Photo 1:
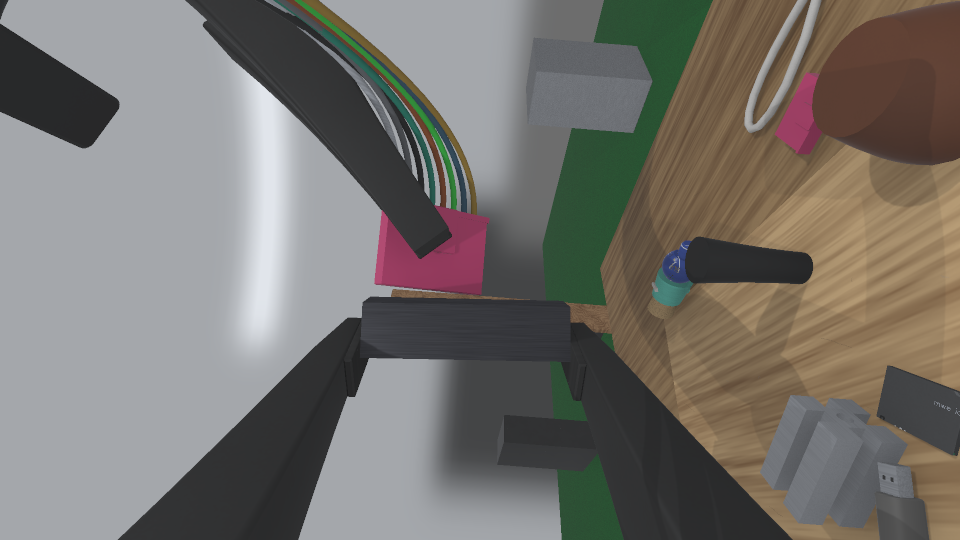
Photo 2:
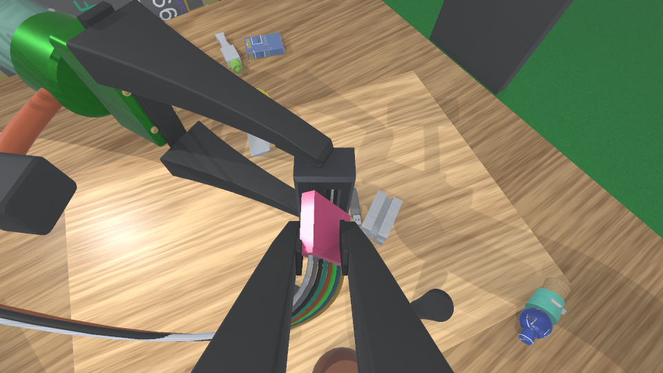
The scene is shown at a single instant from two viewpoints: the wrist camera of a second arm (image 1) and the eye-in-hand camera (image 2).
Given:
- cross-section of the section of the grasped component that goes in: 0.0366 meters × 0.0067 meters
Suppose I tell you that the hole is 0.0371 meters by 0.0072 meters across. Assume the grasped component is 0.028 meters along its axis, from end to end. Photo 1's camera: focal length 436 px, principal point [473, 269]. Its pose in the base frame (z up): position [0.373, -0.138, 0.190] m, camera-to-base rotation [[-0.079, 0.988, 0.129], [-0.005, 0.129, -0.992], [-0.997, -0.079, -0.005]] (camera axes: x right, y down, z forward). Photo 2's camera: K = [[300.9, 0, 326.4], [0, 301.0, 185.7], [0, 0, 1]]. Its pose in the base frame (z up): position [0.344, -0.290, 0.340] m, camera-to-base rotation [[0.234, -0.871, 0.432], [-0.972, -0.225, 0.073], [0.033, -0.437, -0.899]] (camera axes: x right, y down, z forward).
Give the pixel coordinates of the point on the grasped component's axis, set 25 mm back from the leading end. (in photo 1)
[436, 217]

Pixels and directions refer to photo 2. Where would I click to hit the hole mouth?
[332, 206]

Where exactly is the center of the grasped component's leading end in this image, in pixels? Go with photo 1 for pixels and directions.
[430, 290]

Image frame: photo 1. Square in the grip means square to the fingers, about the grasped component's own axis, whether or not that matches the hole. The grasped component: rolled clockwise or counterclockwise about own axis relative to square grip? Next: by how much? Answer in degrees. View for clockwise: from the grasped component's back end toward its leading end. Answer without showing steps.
Counterclockwise, 30.8°

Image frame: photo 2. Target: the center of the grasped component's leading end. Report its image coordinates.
[328, 204]

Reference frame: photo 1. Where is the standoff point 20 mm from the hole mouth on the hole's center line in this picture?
[456, 242]

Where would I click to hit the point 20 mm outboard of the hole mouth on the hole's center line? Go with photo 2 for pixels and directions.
[332, 243]

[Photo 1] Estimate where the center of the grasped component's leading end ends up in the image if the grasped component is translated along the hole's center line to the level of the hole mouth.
[429, 299]

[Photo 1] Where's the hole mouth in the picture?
[455, 300]

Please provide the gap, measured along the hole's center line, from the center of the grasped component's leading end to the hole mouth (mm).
3.2 mm

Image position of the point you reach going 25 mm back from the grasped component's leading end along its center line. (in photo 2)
[328, 255]

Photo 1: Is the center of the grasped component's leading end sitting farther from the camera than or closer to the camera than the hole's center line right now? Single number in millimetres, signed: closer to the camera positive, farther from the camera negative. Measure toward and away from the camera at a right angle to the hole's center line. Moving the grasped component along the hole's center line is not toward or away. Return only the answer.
1.8

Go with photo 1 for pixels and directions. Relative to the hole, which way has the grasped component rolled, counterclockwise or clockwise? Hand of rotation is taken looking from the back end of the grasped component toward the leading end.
Counterclockwise

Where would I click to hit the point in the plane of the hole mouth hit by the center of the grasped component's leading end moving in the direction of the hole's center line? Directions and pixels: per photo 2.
[328, 199]

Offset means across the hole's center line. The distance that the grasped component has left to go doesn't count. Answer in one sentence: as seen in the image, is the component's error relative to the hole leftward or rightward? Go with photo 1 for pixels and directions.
Its error is leftward.

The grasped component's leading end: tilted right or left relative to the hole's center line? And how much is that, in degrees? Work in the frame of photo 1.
Left, 3.4°

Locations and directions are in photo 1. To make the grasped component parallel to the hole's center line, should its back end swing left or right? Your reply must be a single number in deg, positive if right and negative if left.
-3.4
